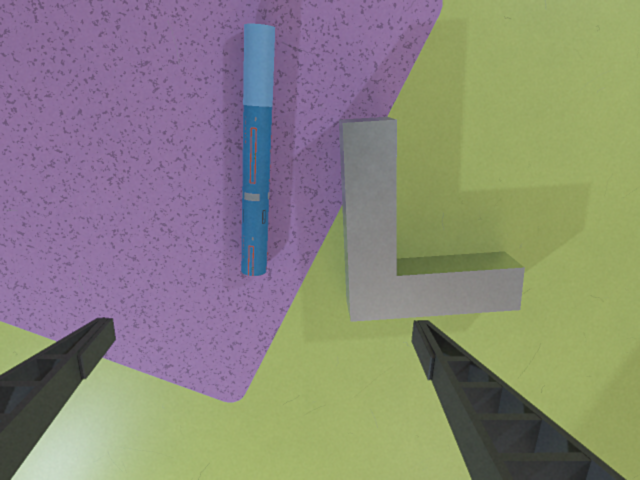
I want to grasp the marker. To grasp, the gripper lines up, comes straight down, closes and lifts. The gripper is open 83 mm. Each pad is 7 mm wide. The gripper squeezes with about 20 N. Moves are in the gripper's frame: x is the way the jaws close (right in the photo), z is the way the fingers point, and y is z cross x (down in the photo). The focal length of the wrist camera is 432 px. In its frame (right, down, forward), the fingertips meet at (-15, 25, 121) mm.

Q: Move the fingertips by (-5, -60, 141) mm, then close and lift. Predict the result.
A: It slips out as the fingers close.

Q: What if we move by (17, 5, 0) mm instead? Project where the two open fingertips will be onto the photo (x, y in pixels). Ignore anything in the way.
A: (177, 344) and (467, 346)

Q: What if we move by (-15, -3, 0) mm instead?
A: (58, 317) and (361, 320)
